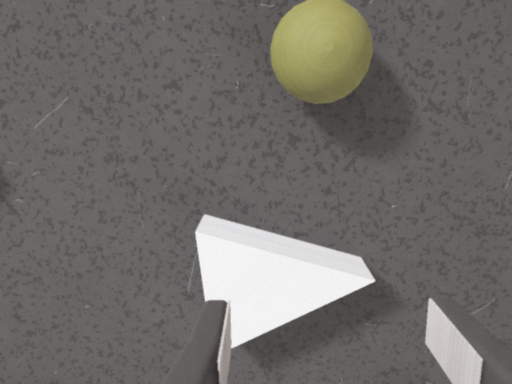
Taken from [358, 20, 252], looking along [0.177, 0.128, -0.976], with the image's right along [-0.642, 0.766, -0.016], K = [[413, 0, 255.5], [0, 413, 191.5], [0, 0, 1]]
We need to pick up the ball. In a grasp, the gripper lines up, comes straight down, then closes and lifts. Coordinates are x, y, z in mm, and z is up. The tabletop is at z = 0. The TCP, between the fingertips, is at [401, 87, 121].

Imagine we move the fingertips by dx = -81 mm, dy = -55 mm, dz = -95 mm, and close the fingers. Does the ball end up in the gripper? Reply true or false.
true

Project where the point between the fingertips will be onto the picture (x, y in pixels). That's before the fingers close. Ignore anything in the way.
[326, 56]

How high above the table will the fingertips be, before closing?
25 mm

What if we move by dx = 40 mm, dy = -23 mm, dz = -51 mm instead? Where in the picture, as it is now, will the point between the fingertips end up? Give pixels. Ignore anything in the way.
[220, 295]
